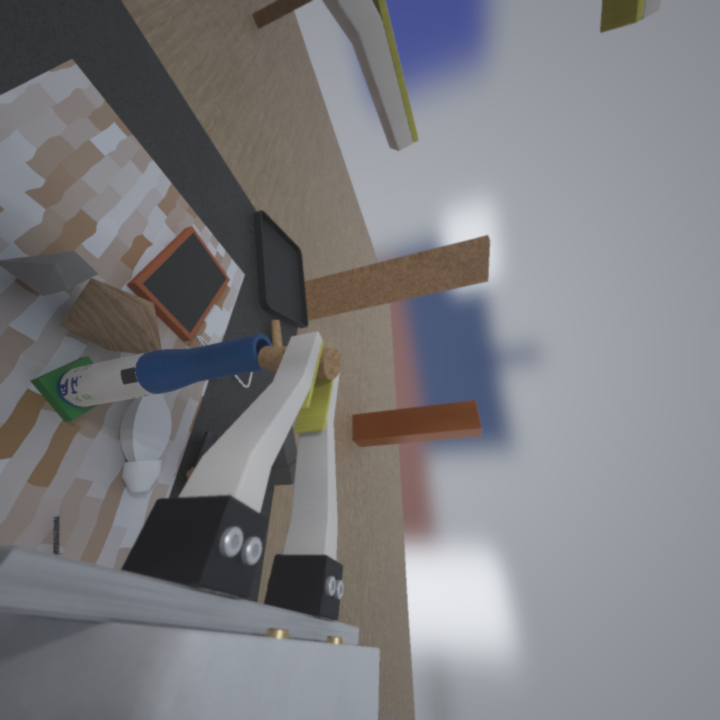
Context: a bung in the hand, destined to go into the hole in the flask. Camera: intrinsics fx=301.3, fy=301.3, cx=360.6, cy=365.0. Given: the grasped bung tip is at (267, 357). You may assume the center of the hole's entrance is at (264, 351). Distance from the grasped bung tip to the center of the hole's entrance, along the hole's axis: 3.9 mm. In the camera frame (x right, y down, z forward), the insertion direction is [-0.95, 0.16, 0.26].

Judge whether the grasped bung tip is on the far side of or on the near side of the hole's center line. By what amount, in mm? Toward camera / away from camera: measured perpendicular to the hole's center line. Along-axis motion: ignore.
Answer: 5 mm to the near side

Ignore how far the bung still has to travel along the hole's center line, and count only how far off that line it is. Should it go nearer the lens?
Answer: No

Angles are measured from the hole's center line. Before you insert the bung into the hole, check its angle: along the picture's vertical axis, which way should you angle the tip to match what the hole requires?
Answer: Down

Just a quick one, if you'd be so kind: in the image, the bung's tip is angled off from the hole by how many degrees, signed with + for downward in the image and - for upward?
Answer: -11°

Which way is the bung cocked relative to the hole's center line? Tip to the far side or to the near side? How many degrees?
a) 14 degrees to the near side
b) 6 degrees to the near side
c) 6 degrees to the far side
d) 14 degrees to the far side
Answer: d

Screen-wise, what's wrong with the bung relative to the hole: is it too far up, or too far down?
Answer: It's too far down on the screen.

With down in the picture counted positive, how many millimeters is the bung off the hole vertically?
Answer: 4 mm
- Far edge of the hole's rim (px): (271, 350)
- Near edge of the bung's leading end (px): (257, 359)
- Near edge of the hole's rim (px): (256, 352)
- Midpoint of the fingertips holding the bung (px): (316, 355)
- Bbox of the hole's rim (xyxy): [256, 338, 271, 364]
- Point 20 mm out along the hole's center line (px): (296, 345)
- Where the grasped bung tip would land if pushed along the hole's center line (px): (260, 359)
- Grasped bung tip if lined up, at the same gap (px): (270, 350)
